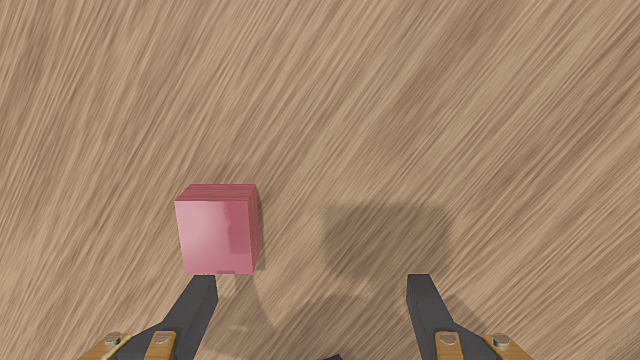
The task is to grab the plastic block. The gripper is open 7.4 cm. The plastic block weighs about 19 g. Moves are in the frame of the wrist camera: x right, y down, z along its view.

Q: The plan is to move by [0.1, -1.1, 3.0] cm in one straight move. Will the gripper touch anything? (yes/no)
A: yes

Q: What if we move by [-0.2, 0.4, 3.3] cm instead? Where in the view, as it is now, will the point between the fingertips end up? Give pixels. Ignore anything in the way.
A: [307, 277]

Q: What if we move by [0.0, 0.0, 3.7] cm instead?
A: [312, 267]

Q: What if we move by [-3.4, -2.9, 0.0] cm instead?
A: [224, 213]

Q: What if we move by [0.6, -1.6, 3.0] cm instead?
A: [324, 236]

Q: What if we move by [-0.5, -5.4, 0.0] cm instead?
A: [297, 150]

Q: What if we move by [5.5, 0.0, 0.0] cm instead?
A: [451, 288]
